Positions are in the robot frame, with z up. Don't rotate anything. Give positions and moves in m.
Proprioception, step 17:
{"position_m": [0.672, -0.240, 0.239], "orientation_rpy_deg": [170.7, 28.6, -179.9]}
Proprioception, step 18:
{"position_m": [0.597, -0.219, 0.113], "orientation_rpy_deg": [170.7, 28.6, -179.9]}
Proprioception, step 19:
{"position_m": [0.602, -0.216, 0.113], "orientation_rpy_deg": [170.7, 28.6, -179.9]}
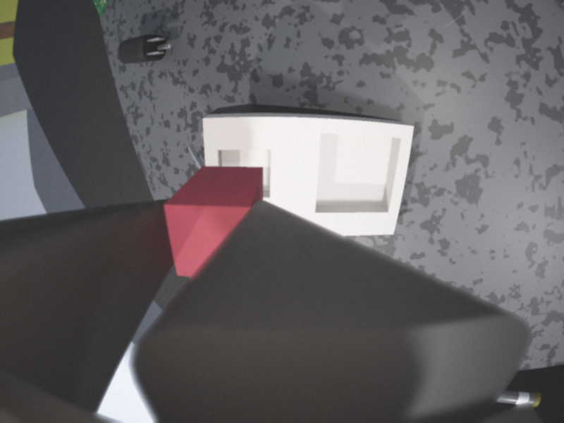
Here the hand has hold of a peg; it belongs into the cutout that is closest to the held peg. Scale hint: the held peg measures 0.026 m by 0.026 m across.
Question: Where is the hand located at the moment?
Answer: [0.602, -0.216, 0.113]
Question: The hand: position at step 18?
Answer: [0.597, -0.219, 0.113]
